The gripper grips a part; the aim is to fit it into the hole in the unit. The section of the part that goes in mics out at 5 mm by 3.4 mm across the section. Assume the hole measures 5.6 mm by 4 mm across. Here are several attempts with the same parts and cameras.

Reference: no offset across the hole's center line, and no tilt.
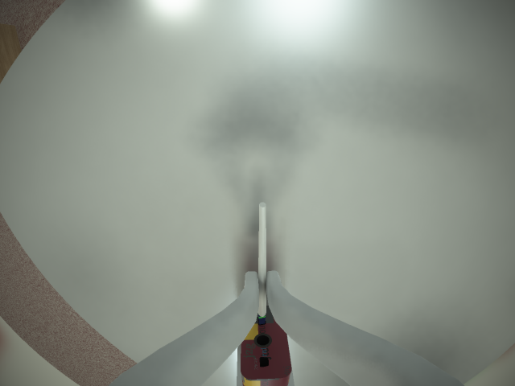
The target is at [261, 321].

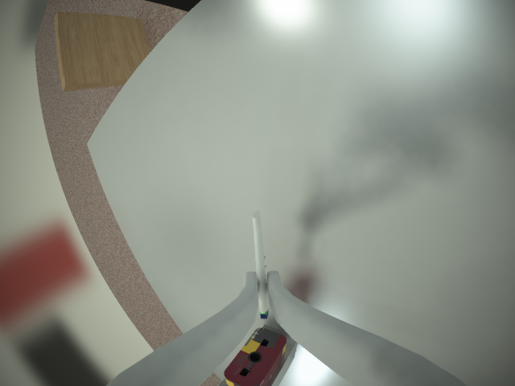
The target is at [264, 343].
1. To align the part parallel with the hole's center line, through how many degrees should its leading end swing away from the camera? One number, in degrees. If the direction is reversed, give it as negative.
-8
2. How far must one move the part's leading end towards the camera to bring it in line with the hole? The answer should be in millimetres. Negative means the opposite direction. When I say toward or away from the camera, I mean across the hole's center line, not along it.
-2.9
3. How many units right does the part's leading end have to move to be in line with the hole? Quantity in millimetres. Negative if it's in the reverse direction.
0.5
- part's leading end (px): [264, 315]
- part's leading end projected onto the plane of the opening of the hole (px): [263, 346]
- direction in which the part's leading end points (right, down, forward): [0.06, 0.86, 0.50]

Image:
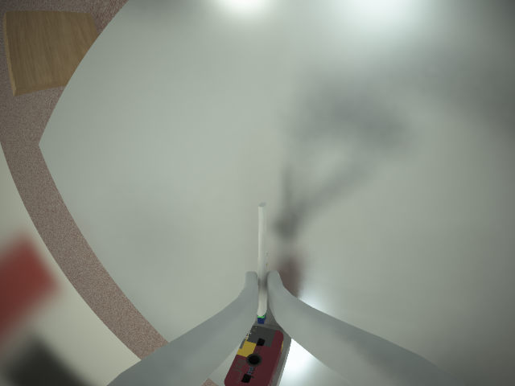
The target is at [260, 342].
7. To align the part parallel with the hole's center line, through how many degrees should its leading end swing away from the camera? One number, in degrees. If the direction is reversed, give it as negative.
3
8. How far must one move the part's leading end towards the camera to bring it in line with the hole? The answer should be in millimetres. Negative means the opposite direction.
1.6
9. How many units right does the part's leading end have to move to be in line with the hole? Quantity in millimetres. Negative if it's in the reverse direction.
-0.7
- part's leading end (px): [261, 320]
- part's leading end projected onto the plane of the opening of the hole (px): [262, 340]
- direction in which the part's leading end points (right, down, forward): [0.01, 0.93, 0.37]

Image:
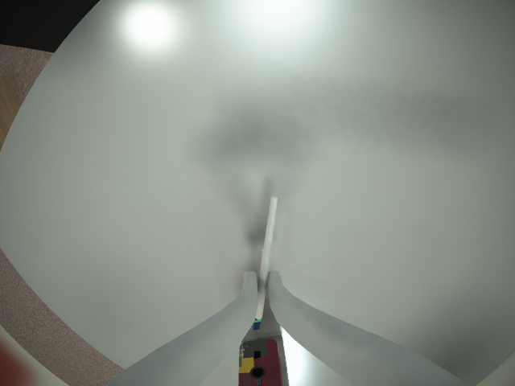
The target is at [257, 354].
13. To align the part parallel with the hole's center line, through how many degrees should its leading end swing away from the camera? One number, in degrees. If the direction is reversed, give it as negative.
5
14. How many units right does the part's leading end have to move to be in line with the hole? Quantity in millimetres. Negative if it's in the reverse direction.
-3.6
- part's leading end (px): [255, 326]
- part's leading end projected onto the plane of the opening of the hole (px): [263, 353]
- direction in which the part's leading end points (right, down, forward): [-0.11, 0.98, 0.18]

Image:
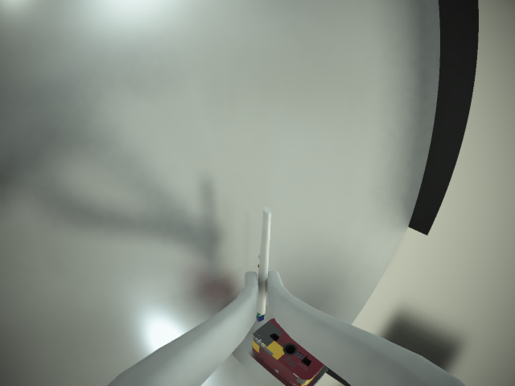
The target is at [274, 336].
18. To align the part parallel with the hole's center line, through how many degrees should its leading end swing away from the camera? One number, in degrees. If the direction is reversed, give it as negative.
0
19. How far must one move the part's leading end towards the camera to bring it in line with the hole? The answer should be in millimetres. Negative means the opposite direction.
-1.8
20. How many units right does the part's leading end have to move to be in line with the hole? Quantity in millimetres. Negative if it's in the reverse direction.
9.6
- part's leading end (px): [259, 317]
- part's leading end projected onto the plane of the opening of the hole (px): [258, 337]
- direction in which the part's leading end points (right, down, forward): [-0.03, 0.89, 0.45]
